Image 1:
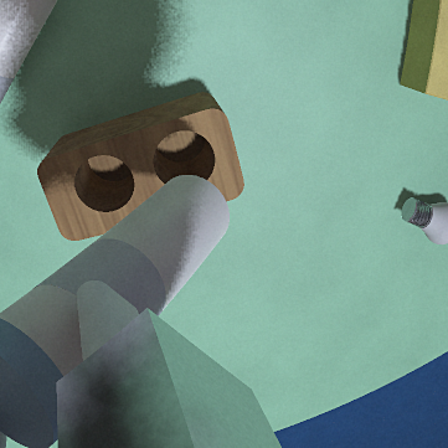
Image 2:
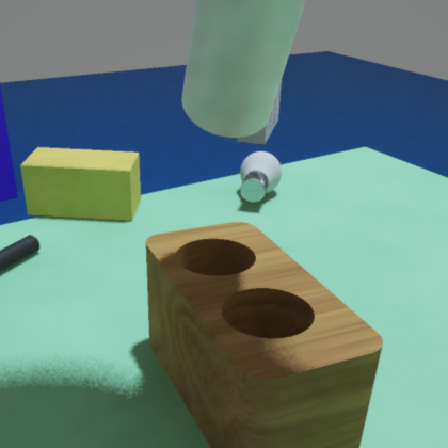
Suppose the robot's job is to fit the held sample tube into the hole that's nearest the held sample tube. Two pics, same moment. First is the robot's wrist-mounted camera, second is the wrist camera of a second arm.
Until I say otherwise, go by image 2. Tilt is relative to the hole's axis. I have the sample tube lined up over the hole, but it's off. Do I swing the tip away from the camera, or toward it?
Toward the camera.

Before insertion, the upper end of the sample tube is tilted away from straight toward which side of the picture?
Right

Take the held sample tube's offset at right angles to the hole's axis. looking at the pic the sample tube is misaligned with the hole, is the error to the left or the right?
to the right

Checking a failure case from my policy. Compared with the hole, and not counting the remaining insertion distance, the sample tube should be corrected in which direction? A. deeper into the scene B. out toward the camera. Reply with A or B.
B

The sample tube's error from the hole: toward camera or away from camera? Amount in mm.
Away from camera, 1.3 mm.
